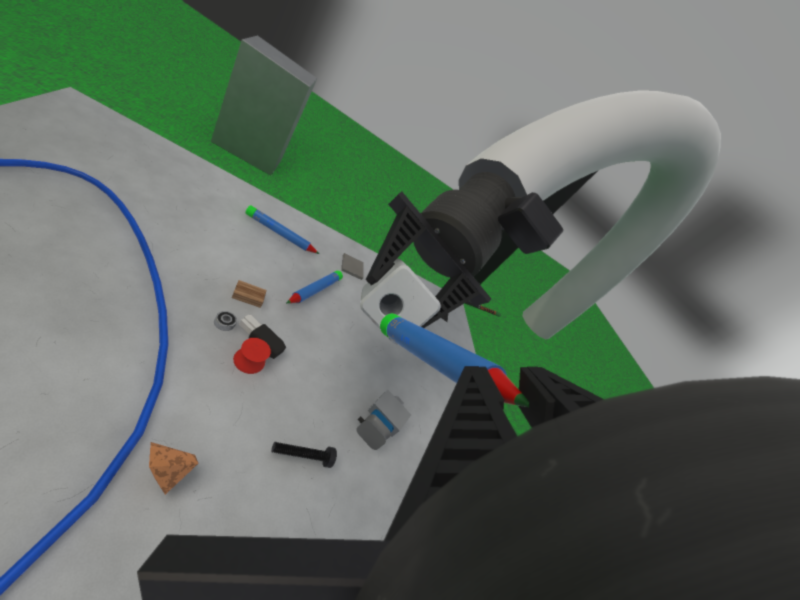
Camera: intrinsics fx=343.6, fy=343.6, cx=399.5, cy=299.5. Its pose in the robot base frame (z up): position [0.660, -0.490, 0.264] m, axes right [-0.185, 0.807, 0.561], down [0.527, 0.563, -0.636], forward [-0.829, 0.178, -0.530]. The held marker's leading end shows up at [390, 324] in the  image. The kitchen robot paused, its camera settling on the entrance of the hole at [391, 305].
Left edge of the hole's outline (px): [379, 306]
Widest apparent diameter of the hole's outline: 24 px
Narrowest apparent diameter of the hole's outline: 23 px
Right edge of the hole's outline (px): [403, 305]
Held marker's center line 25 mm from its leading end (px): [411, 336]
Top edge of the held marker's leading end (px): [390, 315]
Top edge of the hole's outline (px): [391, 294]
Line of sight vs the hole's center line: 13°
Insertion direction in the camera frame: [-0.08, -0.19, 0.98]
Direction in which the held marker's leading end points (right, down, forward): [-0.43, -0.17, 0.89]
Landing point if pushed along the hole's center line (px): [385, 303]
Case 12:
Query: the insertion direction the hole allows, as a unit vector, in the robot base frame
[-0.90, 0.00, -0.44]
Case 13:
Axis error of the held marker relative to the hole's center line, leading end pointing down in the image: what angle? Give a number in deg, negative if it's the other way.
0
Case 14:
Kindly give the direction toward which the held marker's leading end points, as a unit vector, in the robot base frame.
[-0.75, -0.28, -0.60]
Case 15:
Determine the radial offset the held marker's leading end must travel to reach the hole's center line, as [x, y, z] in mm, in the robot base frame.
[-0.2, 4.4, 0.5]
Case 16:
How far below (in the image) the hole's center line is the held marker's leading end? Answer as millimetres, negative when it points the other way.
-2.2
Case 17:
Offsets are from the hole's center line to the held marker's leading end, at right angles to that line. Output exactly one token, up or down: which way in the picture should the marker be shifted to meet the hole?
down
